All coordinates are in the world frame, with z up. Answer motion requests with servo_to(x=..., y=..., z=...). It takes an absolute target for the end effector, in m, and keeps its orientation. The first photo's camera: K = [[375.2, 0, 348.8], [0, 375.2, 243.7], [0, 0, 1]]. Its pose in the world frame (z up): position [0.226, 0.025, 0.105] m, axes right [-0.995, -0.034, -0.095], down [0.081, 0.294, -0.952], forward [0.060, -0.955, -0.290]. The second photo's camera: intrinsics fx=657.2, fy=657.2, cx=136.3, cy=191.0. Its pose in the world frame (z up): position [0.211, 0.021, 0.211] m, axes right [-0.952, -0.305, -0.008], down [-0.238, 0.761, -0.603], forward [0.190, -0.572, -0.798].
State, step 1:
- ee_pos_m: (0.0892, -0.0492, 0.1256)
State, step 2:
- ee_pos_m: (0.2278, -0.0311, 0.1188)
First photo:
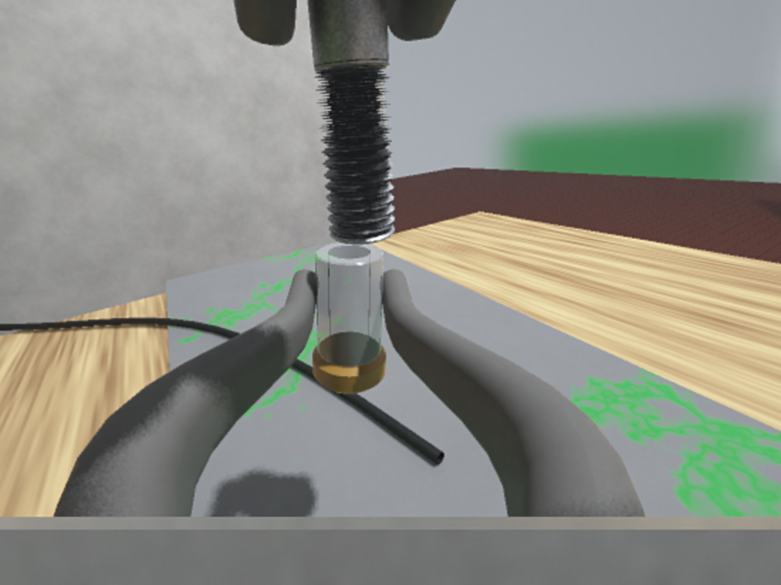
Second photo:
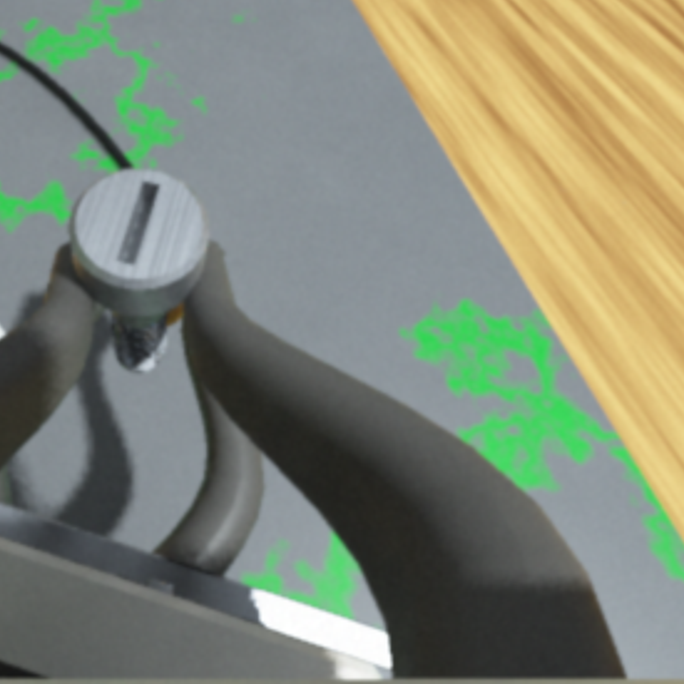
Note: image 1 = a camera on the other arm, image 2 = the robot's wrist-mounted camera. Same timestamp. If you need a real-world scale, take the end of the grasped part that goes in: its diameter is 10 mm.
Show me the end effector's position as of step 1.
(0.0892, -0.0492, 0.1256)
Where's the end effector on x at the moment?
0.2278 m
